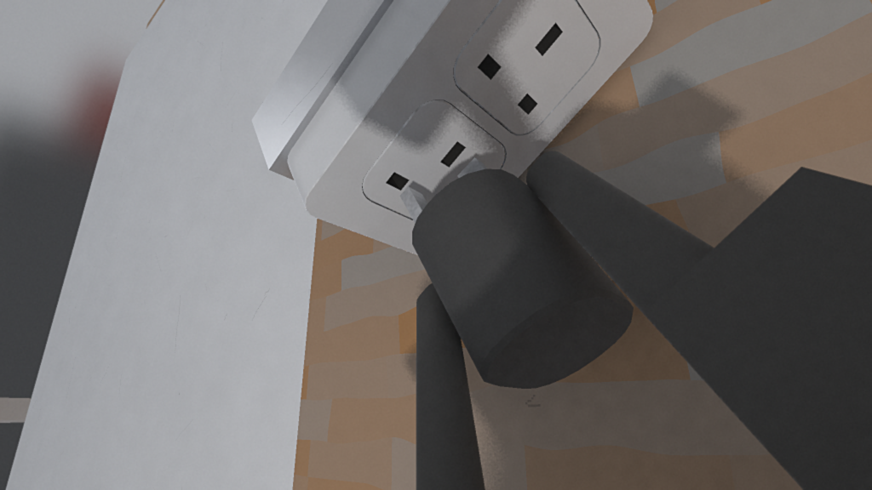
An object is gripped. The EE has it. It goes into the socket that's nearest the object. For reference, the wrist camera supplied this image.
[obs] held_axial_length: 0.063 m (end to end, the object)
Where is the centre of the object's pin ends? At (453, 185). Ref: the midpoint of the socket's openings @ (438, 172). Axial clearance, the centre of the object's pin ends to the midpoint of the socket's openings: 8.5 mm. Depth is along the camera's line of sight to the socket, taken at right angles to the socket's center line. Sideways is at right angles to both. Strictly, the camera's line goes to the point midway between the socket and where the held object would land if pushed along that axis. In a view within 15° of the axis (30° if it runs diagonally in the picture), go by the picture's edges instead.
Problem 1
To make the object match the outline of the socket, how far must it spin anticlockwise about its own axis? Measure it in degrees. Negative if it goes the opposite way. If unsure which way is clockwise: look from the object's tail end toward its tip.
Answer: 1.0
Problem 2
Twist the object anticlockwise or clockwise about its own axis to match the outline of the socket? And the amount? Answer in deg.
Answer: 1.0 degrees anticlockwise
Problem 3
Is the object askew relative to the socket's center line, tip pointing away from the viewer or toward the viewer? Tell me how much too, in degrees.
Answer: 0.9 degrees toward
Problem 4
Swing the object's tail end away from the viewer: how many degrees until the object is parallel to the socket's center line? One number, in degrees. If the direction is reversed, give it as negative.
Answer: -0.9
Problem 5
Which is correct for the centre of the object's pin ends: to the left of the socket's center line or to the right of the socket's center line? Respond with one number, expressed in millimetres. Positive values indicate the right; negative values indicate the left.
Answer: 1.1
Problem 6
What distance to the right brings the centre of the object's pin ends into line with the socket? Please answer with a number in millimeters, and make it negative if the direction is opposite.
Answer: -1.1
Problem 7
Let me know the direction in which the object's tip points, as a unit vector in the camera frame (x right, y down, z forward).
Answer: [-0.39, -0.69, 0.61]
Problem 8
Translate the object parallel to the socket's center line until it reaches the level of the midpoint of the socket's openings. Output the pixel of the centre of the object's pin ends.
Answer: (441, 170)
